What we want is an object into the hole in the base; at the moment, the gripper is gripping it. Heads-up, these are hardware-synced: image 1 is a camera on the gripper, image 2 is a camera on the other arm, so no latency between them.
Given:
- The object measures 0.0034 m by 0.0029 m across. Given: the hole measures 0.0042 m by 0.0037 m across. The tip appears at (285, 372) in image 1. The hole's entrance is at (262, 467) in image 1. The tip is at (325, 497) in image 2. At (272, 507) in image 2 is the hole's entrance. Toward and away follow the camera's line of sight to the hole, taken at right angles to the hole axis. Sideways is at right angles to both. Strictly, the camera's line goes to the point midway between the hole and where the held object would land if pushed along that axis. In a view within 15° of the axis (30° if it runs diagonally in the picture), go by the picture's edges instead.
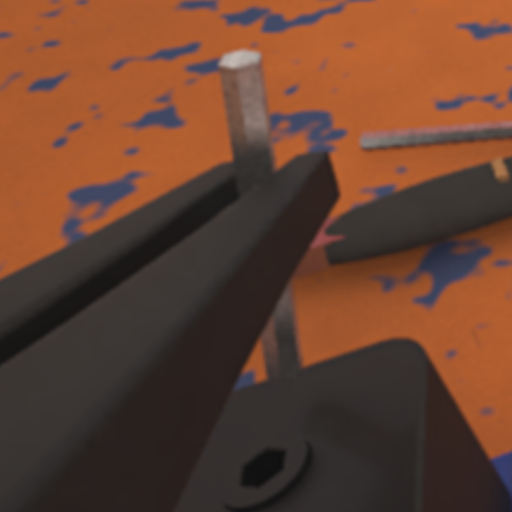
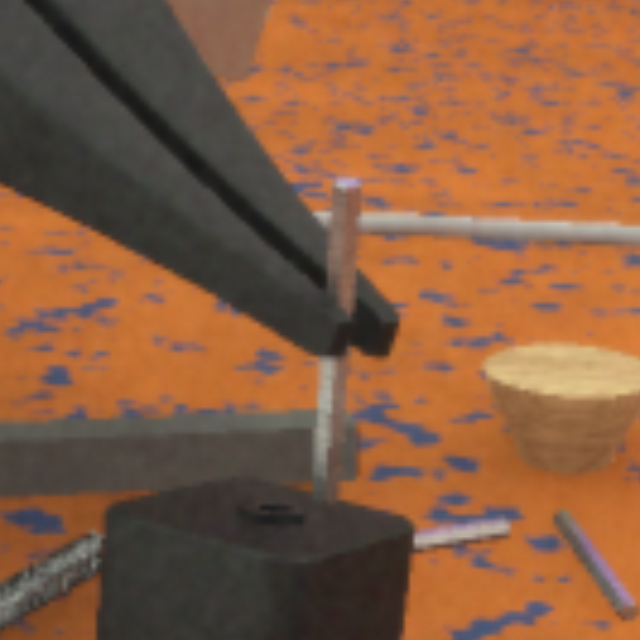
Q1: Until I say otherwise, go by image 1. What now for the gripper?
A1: Tilt the object's rear end 17 deg left, pivoting on its tip. Shift the object 6.0 mm left and 5.9 mm toward the camera. Then push it straight in.
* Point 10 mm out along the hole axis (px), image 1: (213, 408)
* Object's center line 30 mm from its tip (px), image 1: (249, 122)
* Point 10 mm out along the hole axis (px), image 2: (281, 421)
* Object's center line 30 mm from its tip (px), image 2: (343, 244)
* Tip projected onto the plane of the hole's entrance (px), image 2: (322, 525)
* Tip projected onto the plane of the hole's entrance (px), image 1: (298, 390)
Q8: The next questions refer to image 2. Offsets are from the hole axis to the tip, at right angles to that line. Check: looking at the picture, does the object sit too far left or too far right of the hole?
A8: Too far right
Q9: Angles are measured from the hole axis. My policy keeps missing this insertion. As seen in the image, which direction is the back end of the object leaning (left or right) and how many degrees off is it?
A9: Left, 2 degrees
